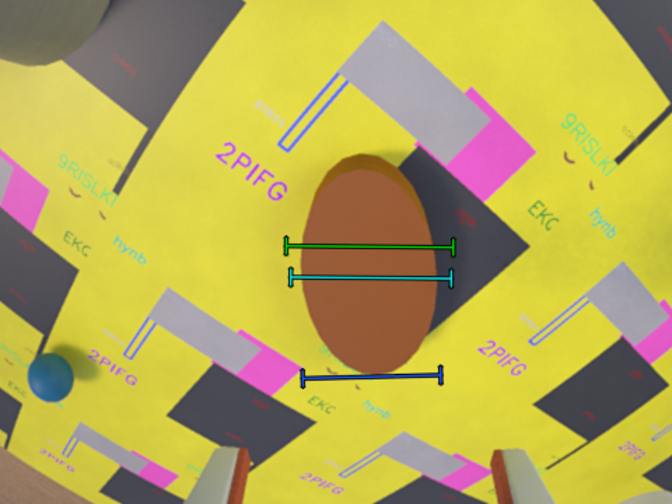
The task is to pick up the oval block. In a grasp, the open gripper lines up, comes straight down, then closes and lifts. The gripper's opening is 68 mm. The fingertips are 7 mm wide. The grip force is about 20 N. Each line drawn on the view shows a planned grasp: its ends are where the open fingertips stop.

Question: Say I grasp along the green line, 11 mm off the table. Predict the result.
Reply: It's held firmly, and lifts cleanly.
